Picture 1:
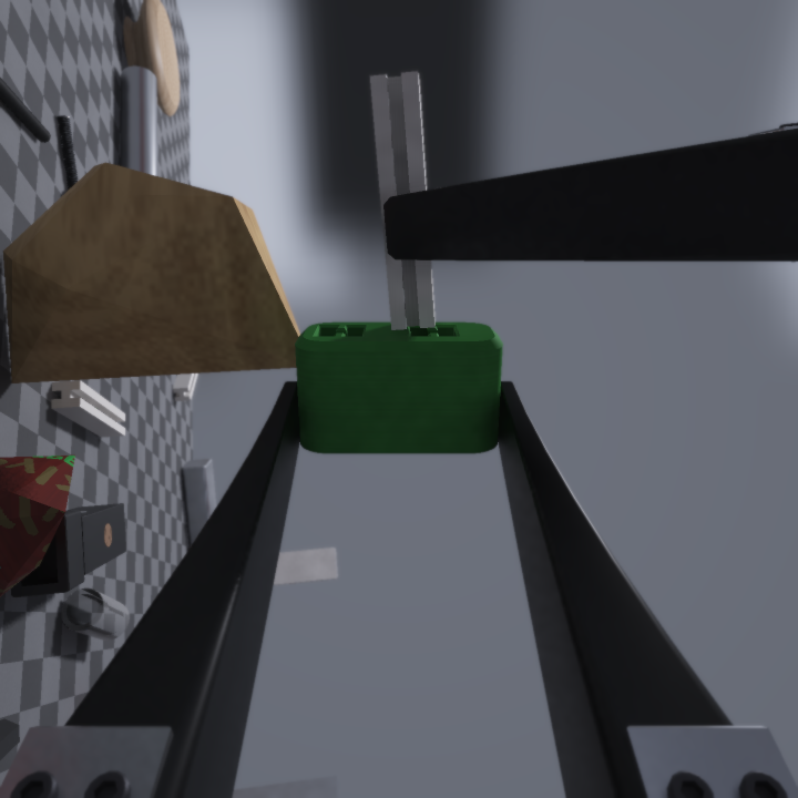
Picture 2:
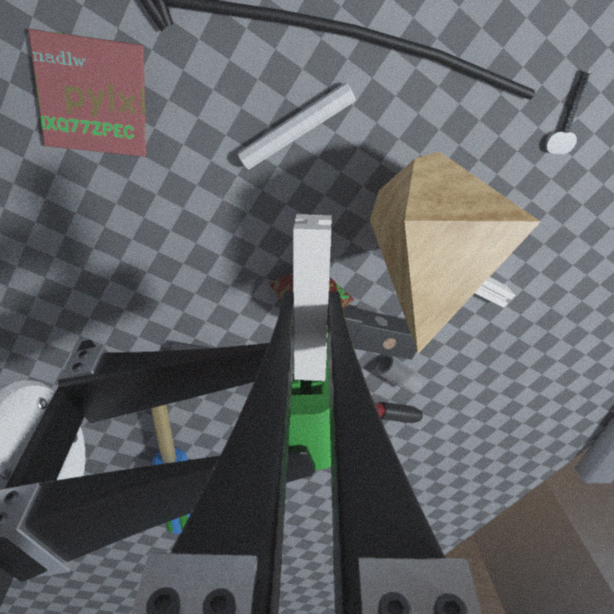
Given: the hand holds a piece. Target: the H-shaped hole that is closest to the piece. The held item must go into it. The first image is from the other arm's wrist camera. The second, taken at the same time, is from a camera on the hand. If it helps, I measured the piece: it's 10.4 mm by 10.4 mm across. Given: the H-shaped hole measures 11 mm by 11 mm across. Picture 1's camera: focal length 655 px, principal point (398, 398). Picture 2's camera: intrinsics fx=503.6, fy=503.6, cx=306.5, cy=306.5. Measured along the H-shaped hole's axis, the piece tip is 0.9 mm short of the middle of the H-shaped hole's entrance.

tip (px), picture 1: (414, 325)
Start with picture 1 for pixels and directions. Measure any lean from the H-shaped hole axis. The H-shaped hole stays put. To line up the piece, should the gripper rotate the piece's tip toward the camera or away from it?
Rotate the tip 3° away from the camera.
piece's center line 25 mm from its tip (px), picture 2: (311, 310)
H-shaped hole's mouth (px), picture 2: (305, 381)
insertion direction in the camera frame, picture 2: [0.05, 0.79, 0.61]
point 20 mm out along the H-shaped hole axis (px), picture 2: (302, 337)
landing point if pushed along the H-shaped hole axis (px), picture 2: (310, 371)
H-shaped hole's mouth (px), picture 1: (432, 330)
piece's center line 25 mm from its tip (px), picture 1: (406, 220)
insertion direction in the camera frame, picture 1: [0.00, 0.94, 0.34]
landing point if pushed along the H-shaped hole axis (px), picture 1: (414, 328)
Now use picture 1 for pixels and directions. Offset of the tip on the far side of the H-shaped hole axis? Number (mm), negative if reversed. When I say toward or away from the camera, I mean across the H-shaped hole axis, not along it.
1.6
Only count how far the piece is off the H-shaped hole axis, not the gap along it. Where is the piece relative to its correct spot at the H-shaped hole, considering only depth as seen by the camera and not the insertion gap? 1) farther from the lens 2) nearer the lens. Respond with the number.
1
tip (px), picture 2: (310, 370)
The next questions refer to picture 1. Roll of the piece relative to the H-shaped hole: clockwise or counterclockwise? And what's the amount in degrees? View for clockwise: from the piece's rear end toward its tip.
4° clockwise
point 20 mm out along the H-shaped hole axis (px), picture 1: (434, 246)
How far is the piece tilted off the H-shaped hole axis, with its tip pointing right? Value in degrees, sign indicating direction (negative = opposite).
5
